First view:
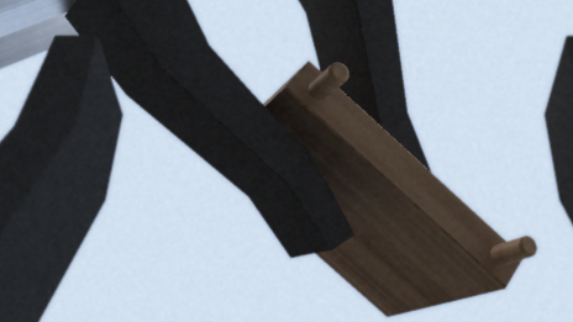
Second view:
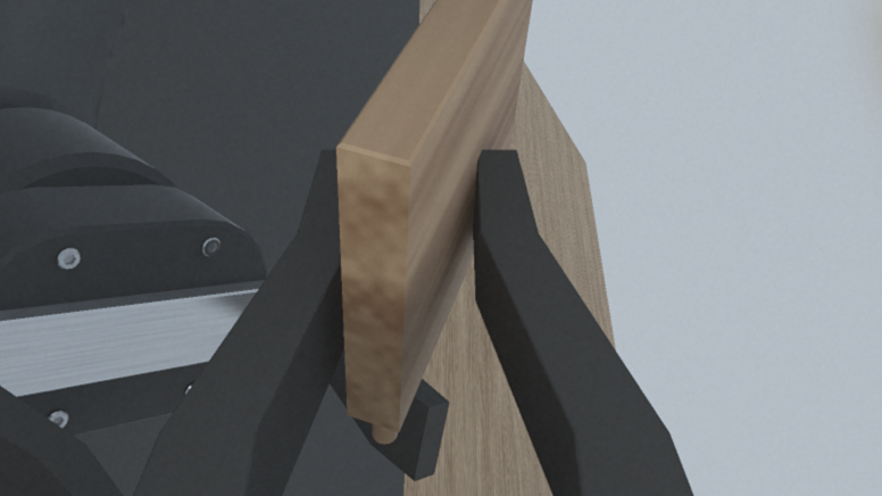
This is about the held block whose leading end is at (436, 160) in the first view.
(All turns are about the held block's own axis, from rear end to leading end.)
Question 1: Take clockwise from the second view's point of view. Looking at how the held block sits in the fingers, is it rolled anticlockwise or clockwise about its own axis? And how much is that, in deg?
19° clockwise
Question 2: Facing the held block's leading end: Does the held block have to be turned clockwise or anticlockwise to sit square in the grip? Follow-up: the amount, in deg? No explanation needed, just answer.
19° clockwise
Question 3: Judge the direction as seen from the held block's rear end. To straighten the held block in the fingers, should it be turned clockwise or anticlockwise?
Anticlockwise
